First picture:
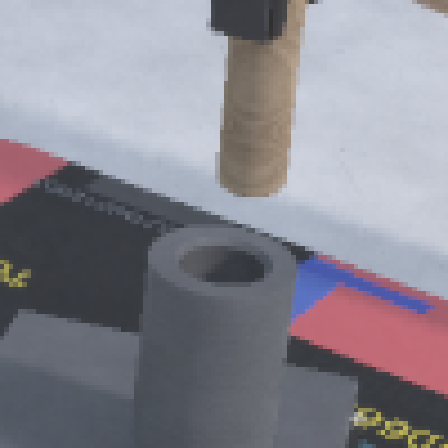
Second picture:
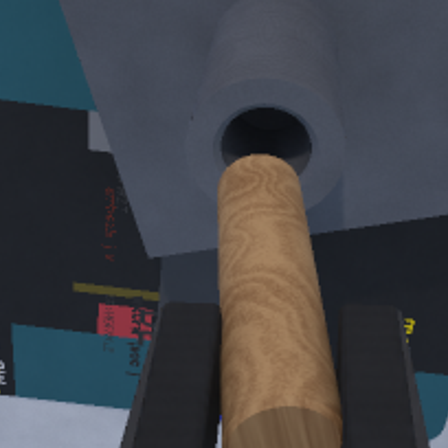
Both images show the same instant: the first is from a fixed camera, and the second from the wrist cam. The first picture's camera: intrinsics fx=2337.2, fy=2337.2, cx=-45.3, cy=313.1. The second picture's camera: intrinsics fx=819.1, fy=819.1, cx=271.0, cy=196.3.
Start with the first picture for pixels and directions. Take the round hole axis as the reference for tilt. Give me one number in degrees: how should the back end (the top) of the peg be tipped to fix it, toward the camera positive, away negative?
-6°

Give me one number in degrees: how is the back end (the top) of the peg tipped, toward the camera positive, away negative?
+6°

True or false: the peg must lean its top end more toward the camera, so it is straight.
False

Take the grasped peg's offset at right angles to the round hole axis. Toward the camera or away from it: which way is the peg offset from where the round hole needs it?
Toward

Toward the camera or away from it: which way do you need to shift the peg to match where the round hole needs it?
Away

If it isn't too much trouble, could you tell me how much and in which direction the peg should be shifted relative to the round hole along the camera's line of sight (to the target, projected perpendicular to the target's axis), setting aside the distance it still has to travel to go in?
1.2 mm away from the camera

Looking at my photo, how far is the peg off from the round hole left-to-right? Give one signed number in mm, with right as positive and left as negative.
+4.7 mm
